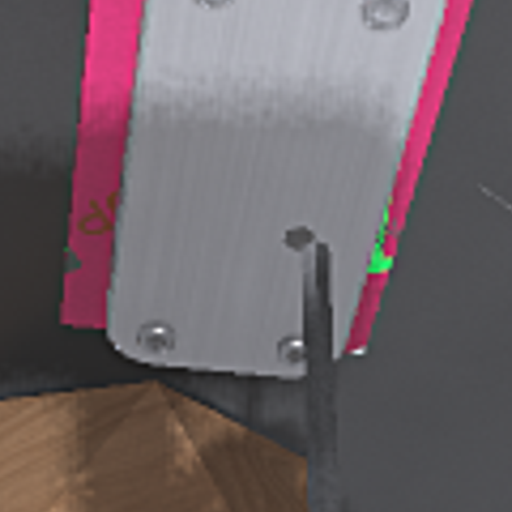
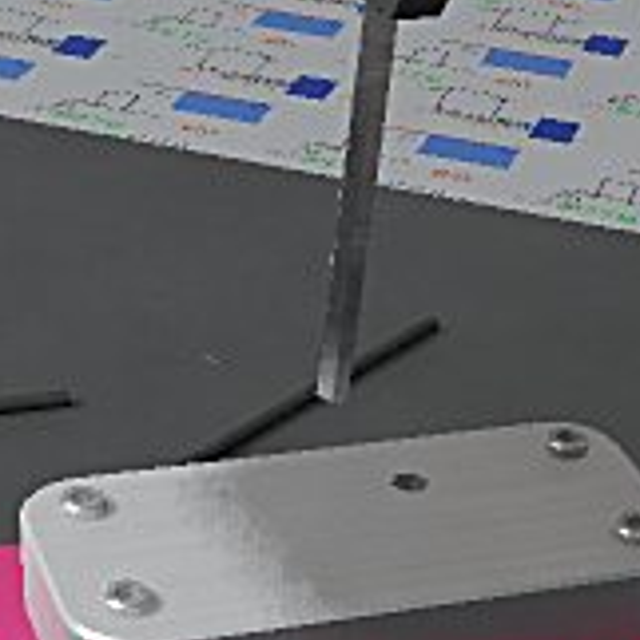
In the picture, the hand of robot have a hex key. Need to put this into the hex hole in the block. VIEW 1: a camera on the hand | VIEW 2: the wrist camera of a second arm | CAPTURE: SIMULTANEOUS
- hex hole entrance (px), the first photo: (300, 238)
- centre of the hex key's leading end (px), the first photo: (315, 249)
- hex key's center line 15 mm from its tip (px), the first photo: (319, 377)
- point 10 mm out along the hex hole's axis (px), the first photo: (303, 311)
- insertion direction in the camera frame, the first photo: [-0.05, -0.78, 0.62]
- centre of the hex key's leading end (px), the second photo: (331, 394)
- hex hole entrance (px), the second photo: (410, 482)
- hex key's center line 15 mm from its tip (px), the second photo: (354, 220)
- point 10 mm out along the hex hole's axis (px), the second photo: (420, 379)
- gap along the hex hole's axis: 0.97 cm
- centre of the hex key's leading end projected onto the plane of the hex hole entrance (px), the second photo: (325, 495)
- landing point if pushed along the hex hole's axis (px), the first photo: (312, 179)
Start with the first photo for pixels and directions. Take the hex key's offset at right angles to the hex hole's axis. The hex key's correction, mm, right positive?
-1.4 mm
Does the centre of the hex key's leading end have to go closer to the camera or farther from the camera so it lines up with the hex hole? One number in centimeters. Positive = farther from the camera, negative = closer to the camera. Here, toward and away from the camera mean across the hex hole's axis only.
0.80
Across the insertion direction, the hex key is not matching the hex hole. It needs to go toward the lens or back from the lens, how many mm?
Back from the lens, 8.0 mm.
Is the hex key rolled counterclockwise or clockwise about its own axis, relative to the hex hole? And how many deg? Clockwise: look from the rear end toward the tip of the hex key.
Can't tell exactly from this view: somewhere between 15 degrees clockwise and 18 degrees counterclockwise. I'd look again from closer, or from another side.
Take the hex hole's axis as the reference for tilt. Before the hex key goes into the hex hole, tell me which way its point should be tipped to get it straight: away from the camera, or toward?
Away
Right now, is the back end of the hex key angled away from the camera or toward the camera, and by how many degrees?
Away from the camera, 3 degrees
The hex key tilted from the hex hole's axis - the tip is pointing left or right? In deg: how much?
1 degree right
